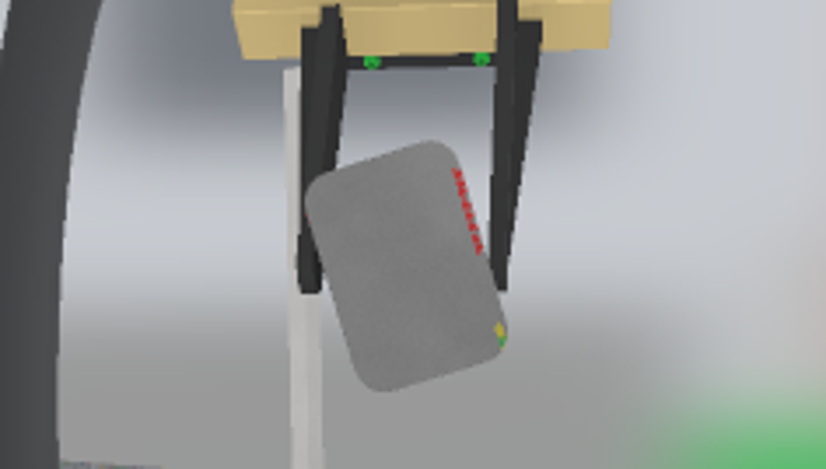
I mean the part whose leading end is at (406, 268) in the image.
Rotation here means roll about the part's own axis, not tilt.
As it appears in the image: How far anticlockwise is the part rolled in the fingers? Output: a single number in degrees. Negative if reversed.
17
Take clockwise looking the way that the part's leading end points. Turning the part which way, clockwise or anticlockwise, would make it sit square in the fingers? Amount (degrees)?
Anticlockwise, 17°
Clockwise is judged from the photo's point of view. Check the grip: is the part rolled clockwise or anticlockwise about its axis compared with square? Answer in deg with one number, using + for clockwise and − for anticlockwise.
-17
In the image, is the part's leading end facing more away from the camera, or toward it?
Toward
